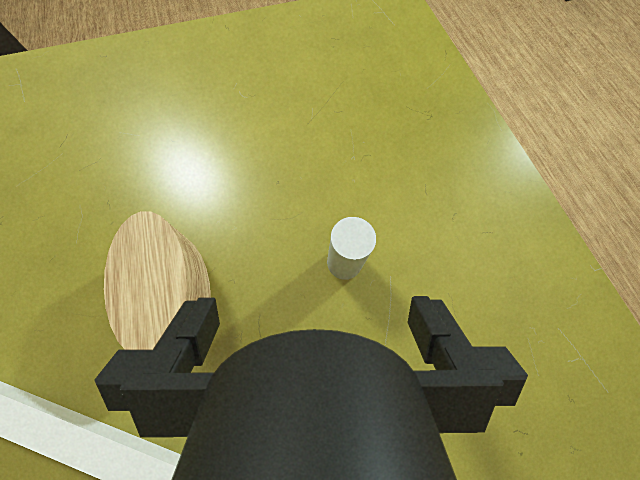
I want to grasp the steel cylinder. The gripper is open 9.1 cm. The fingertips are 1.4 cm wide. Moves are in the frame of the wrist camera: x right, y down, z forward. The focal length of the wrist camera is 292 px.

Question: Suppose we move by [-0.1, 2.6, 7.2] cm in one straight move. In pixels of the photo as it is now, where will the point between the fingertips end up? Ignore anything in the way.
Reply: [314, 322]

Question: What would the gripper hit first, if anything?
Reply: The table

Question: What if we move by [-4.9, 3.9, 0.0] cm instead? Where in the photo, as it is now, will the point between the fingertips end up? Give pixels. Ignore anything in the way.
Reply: [212, 393]

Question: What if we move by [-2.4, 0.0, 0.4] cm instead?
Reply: [265, 308]

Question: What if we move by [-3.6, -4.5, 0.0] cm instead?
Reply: [239, 216]

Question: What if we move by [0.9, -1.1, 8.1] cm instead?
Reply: [327, 269]

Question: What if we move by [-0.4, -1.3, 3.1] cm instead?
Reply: [307, 275]

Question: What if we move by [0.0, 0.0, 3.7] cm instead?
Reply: [315, 295]

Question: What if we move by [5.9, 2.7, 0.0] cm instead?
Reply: [437, 368]
